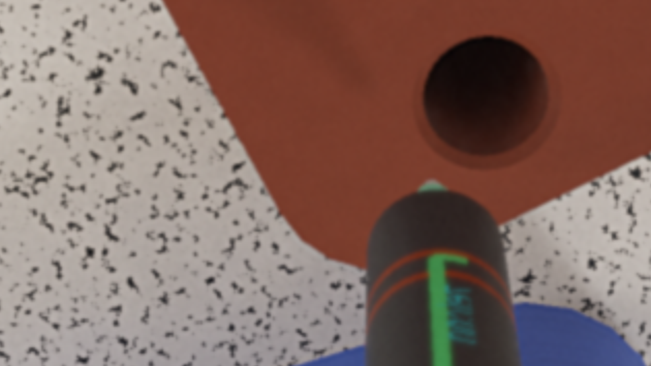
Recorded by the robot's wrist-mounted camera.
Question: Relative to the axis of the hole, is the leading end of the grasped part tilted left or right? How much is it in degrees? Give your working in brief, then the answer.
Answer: Leading end at (431, 185)
30 mm back along its center line: (439, 314)
If it were straight, that would be at (462, 313)
The difference has a component of 22.2 px left
At about 11.66 px/mm, that's 22.2 / 11.66 = 1.9 mm
Its back end leans asin(1.9 / 30) = 4° that way, so its leading end points right
Answer: right, 4°
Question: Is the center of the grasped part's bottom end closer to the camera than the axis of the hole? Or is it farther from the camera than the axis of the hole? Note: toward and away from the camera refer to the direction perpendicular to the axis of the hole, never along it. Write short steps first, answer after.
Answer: Leading end at (431, 185), hole at (487, 99)
Gap along the axis ≈ 6.7 mm
Pushed straight in, it lands at (425, 161)
Its miss has a component of 42.4 px farther from the camera
Scale that way ≈ 9.16 px/mm
Offset = 42.4 / 9.16 = 4.6 mm
Answer: farther
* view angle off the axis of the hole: 20°
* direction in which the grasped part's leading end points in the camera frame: [0.00, -0.29, 0.96]
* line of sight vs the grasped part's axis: 22°
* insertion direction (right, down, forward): [-0.07, -0.28, 0.96]
